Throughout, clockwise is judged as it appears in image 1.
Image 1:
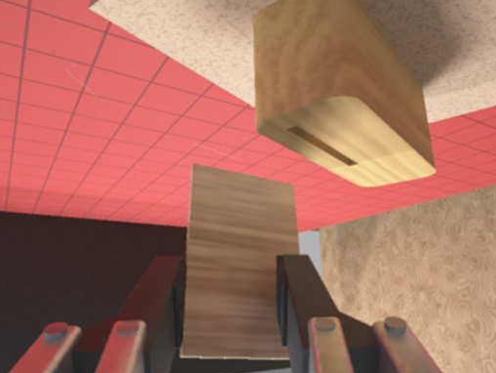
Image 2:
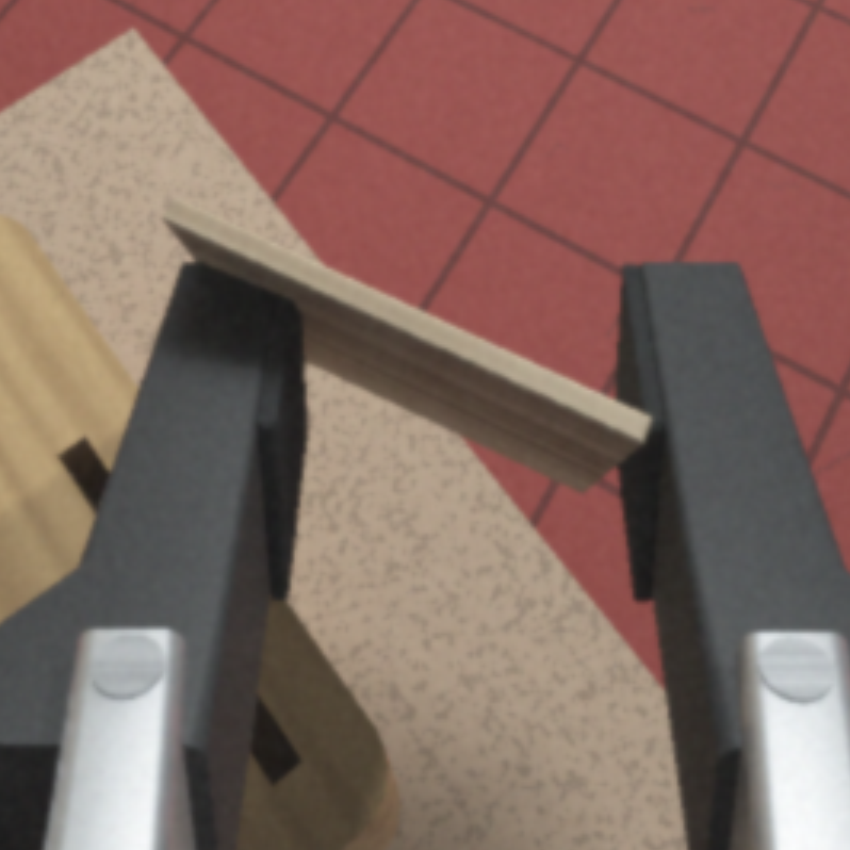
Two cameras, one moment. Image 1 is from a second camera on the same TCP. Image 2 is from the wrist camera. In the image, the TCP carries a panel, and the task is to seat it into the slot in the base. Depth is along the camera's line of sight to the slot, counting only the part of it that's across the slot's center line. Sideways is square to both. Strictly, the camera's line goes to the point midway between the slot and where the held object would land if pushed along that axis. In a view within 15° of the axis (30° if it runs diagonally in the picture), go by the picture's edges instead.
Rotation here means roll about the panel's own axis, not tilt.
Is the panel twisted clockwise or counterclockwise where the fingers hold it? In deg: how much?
25° clockwise

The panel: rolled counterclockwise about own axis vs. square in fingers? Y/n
No

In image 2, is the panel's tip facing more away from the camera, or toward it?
Away
